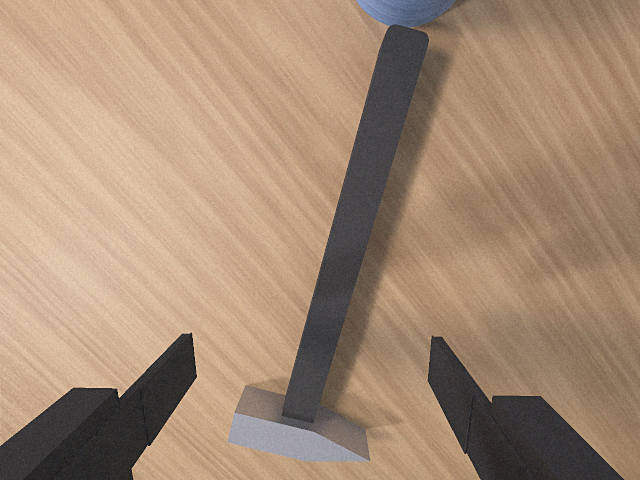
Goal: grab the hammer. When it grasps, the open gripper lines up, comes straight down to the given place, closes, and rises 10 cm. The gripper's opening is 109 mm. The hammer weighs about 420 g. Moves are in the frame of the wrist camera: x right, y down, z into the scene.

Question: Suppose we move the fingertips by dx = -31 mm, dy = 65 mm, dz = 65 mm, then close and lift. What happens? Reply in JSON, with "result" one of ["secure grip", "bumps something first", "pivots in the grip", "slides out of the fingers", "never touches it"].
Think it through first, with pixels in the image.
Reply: Open fingertips: (193, 408) and (347, 411)
Their height above the table: 13 mm
Way in: clear.
The fingers overlap it by 11 mm from their tips.
Width at the pads: 62 mm
Once gripped, the pads press on it about 15° from head-on.
Weight: about 420 g
Center of mass: (296, 403), 14 mm horizontally from the middle of where it's gripped
The pads can hold that.
Answer: {"result": "secure grip"}
